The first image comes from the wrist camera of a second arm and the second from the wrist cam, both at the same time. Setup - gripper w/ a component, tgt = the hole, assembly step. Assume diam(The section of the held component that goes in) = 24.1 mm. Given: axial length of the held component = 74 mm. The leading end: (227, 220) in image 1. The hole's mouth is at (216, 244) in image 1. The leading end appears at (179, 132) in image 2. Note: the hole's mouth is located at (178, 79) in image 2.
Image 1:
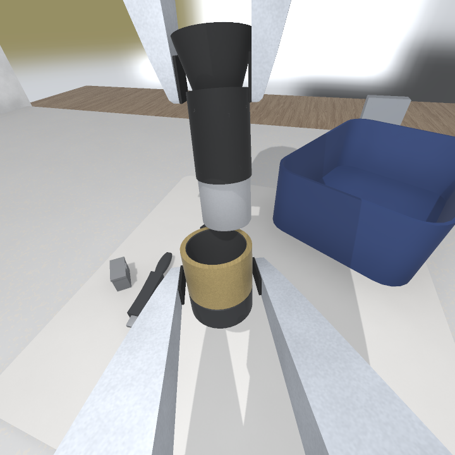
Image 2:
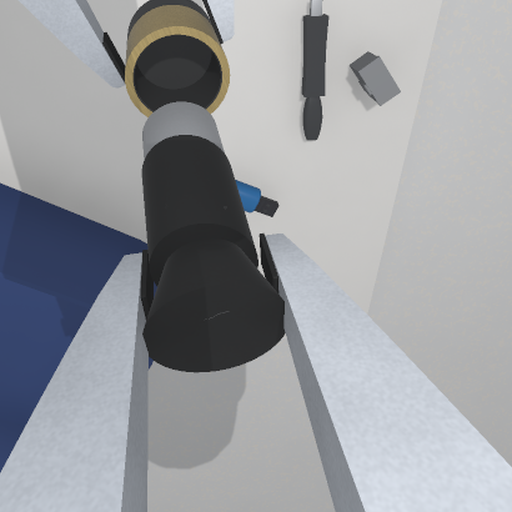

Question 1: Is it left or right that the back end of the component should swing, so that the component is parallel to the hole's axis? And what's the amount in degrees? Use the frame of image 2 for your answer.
left, 1 degree
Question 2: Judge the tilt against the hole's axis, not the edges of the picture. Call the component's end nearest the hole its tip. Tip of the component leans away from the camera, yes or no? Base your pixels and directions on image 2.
No
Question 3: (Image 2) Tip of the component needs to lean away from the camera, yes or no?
Yes
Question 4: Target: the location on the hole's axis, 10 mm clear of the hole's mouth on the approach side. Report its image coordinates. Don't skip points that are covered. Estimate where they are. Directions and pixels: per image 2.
(180, 92)
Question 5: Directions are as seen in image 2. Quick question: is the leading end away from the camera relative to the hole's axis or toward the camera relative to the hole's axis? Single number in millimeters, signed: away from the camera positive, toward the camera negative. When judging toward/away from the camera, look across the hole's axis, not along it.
17
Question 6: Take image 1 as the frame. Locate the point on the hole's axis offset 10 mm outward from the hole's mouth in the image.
(214, 225)
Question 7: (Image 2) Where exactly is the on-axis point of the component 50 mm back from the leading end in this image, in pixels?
(201, 246)
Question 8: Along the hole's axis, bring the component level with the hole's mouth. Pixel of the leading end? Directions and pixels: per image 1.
(227, 224)
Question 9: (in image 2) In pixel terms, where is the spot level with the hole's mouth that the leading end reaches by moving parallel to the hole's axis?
(179, 129)
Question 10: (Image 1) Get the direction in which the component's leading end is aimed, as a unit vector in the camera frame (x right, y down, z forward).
[0.06, 0.89, 0.46]
